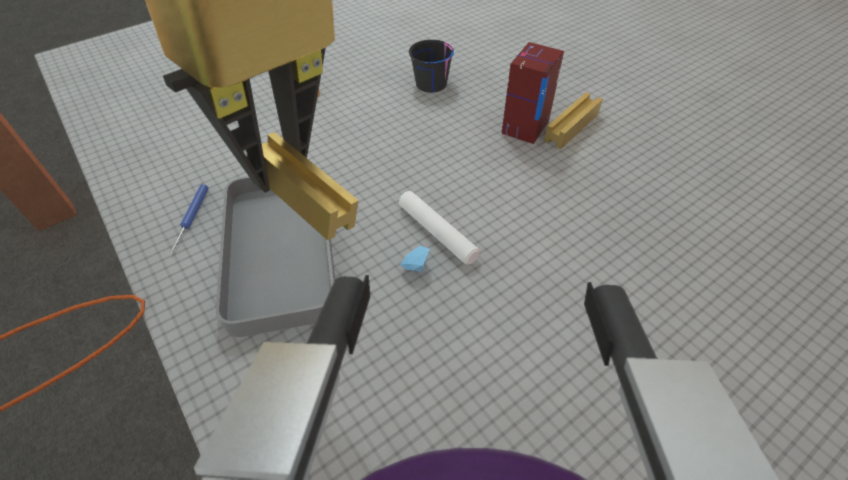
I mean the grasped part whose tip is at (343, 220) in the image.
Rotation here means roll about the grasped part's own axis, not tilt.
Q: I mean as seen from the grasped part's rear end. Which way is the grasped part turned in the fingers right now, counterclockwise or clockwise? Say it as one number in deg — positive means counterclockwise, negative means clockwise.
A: 9
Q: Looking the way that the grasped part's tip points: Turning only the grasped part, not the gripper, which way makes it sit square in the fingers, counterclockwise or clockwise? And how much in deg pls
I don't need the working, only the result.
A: Clockwise, 9°
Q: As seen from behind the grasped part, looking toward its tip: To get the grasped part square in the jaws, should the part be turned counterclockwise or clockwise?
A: Clockwise
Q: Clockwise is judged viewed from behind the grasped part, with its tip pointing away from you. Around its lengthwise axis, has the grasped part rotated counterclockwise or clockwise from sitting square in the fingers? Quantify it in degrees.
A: Counterclockwise, 9°
